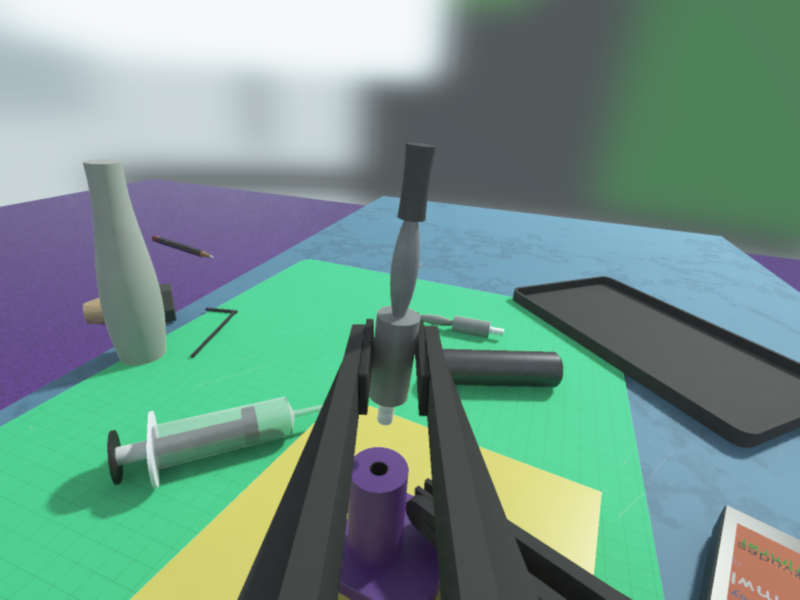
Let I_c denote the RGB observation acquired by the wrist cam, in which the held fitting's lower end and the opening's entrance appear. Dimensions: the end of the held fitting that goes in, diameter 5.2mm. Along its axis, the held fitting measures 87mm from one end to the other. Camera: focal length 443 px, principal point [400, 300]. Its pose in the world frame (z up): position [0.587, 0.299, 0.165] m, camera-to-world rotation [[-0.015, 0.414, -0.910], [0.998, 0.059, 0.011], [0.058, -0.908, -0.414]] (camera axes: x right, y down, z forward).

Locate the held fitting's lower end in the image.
[384, 420]

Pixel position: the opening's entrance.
[378, 468]

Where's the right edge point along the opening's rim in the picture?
[387, 468]

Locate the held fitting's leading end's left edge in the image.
[376, 419]

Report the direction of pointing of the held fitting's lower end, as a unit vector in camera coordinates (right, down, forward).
[-0.12, 0.90, 0.41]

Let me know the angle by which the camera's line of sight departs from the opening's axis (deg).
45

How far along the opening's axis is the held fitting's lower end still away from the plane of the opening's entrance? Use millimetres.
12 mm

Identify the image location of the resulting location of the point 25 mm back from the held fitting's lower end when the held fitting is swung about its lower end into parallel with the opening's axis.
[388, 355]

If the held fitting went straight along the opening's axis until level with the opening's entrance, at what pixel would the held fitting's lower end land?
[383, 448]

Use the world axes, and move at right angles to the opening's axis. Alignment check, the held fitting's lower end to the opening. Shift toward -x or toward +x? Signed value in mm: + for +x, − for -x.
+9

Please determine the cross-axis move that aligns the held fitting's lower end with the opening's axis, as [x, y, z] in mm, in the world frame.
[9.0, -1.0, 0.0]

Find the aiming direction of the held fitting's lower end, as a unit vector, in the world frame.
[0.00, -0.06, -1.00]

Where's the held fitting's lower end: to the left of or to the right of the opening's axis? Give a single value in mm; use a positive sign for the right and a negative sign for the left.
+1

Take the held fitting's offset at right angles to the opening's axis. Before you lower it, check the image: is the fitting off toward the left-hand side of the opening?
No

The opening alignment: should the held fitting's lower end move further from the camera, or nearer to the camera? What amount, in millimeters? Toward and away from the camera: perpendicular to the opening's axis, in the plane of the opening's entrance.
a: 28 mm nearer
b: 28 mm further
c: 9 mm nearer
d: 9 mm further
c

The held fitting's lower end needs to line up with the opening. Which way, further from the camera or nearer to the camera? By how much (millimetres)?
9 mm nearer

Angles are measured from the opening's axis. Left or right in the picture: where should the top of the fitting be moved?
Left

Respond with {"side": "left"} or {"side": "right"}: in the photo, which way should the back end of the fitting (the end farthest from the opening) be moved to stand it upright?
{"side": "left"}
